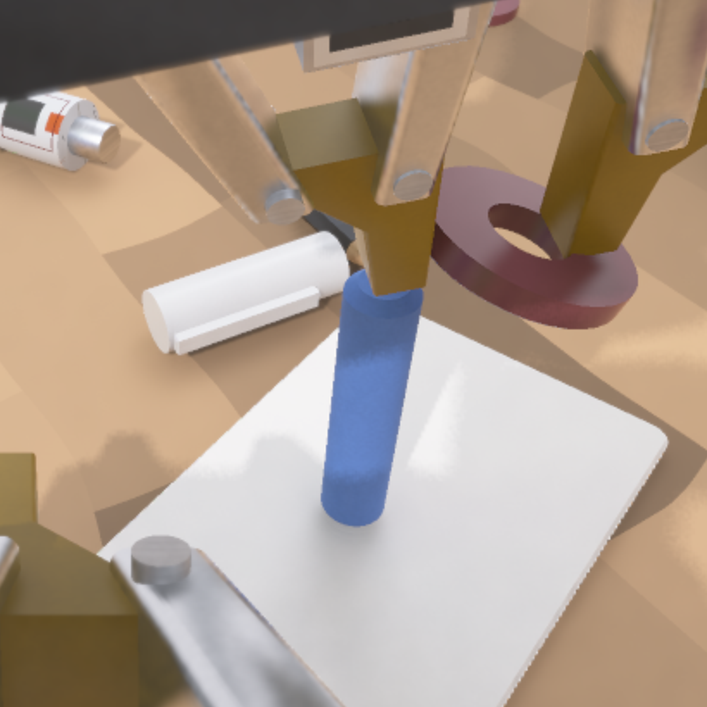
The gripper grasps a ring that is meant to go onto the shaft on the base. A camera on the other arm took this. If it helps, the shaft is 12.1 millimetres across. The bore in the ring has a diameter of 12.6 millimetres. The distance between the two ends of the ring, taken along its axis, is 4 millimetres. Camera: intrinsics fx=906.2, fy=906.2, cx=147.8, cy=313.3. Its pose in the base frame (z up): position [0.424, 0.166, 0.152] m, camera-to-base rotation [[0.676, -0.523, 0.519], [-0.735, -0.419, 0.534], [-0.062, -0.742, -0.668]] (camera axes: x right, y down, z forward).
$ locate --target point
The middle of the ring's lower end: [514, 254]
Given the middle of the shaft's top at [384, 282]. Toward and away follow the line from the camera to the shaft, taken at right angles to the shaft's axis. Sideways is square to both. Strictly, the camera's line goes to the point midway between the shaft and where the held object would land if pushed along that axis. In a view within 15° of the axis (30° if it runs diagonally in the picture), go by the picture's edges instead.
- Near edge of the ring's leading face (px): [512, 315]
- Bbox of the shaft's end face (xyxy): [357, 265, 411, 299]
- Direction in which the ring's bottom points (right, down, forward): [-0.25, 0.73, 0.64]
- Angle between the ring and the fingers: 27°
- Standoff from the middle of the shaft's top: 8 mm
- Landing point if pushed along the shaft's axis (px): [503, 294]

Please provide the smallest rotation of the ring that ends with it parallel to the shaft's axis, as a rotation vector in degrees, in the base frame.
[-13, -13, 0]

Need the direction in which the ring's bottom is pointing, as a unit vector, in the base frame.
[-0.22, 0.22, -0.95]

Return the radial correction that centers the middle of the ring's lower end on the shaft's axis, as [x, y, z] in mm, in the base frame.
[-8.4, 15.2, 0.0]

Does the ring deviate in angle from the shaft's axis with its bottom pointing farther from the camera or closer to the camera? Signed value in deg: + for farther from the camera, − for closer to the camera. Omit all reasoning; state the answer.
-7

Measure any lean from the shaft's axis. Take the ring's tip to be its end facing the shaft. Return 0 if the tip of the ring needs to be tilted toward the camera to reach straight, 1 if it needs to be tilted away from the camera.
1

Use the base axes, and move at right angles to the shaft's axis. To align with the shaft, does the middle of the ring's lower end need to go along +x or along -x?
-x

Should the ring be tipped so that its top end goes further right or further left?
left

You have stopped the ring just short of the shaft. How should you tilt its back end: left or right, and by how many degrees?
Left, 17°
